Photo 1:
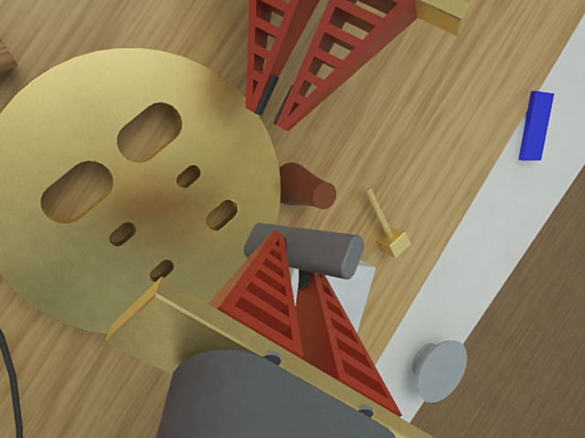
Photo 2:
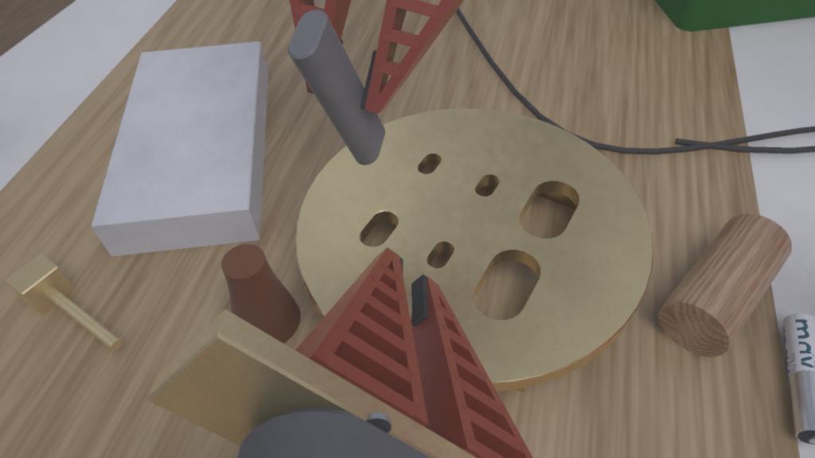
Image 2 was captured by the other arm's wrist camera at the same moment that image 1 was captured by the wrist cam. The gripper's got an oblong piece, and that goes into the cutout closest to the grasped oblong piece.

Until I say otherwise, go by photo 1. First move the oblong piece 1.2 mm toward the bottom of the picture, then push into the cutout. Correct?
No. That move goes the wrong way. Swing the oblong piece's back end 17 degrees to the left and 6 degrees toward the bottom of the picture, pivoting on its tip. Turn it 14 degrees clockwise, as seen from its back end. Move the oblong piece 1.2 mm toward the top of the picture. Then guide it straight in.
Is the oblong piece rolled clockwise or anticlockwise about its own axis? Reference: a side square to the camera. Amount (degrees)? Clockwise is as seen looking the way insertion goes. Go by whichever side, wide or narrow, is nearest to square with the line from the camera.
20 degrees clockwise
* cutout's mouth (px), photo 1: [222, 215]
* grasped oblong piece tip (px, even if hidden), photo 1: [254, 240]
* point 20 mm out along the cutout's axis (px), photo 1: [237, 225]
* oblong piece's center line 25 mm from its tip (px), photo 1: [296, 247]
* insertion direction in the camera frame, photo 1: [-0.48, -0.24, 0.85]
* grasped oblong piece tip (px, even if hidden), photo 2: [370, 145]
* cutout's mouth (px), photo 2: [379, 228]
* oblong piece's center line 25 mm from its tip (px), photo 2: [344, 98]
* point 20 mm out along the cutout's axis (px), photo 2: [375, 192]
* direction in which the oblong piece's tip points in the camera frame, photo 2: [0.26, 0.43, 0.86]
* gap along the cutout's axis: 41.1 mm
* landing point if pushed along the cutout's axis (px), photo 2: [379, 225]
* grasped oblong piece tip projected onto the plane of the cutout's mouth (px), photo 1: [221, 217]
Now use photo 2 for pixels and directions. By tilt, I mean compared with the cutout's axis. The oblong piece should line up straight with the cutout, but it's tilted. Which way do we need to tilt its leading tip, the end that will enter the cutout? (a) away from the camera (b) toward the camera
b
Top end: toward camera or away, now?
toward
